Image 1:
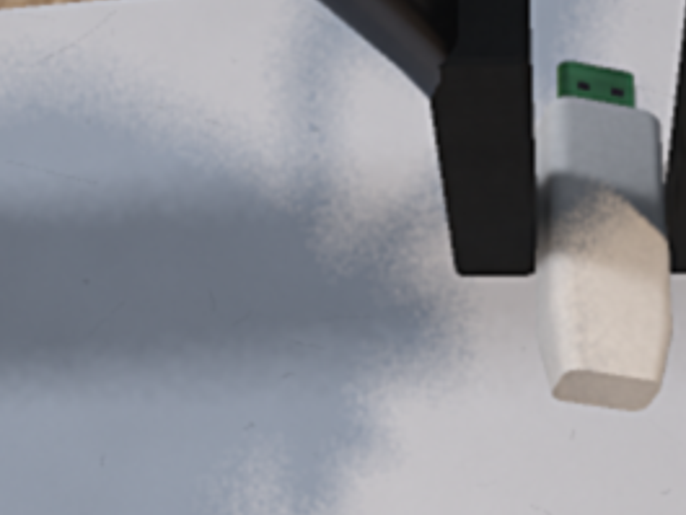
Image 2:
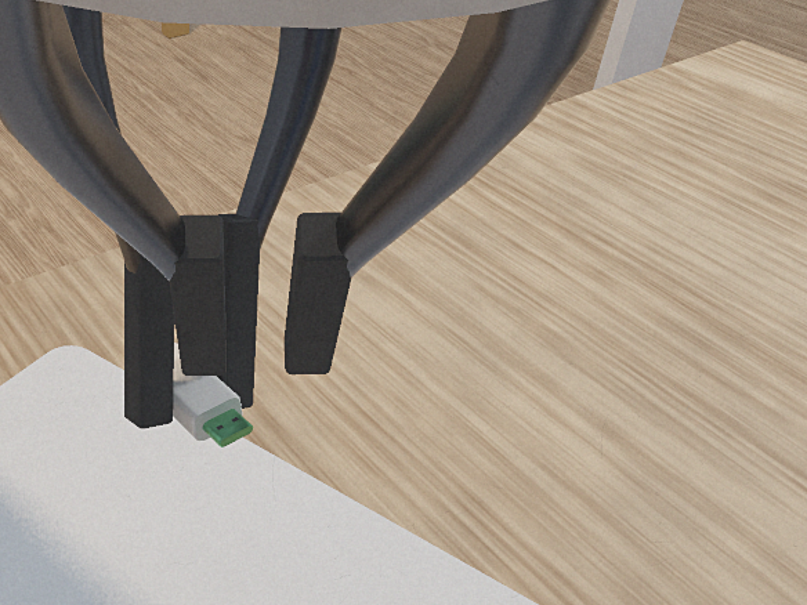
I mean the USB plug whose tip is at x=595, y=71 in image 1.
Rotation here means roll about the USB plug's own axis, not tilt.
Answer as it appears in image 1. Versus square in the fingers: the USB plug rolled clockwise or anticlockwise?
Clockwise
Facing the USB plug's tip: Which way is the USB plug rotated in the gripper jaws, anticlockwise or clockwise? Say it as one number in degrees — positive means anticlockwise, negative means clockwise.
+18.0
